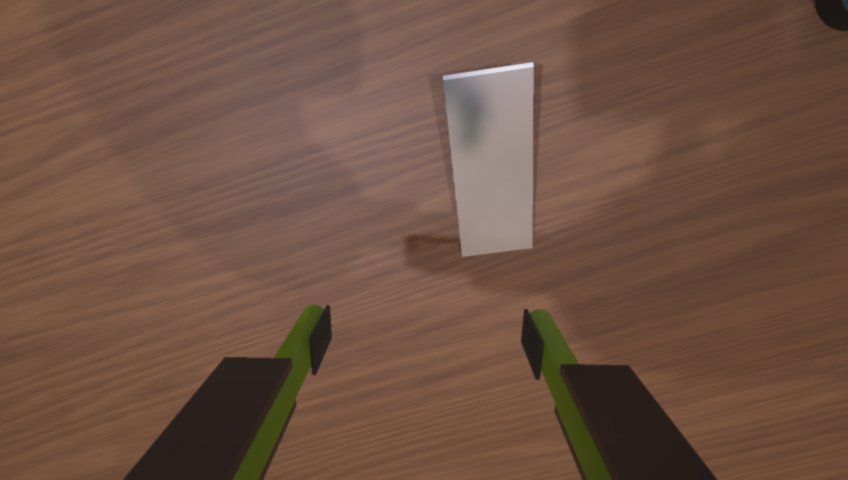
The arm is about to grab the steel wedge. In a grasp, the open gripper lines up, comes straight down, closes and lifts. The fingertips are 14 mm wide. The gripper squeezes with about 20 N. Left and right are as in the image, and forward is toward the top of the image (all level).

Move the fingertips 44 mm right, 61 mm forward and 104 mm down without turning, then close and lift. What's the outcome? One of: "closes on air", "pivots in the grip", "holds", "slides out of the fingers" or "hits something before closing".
holds

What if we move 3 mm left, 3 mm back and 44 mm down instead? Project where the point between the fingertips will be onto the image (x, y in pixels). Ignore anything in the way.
(421, 283)

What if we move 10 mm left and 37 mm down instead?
(405, 282)

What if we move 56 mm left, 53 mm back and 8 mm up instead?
(284, 452)
